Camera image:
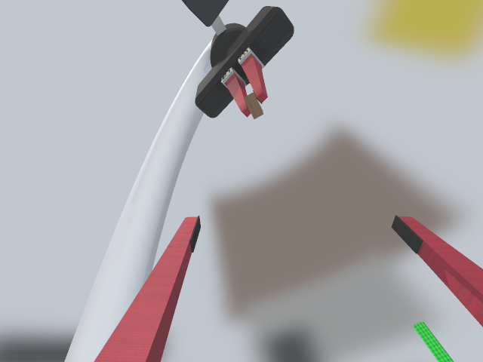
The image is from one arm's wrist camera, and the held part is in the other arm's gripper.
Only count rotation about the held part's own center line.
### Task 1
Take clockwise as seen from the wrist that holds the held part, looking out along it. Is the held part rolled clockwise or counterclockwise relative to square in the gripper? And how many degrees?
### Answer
15 degrees counterclockwise
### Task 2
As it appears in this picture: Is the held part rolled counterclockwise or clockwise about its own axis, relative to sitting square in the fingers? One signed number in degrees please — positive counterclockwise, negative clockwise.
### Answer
-15
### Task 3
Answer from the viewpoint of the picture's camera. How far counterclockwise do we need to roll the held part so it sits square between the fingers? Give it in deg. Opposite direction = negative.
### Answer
15
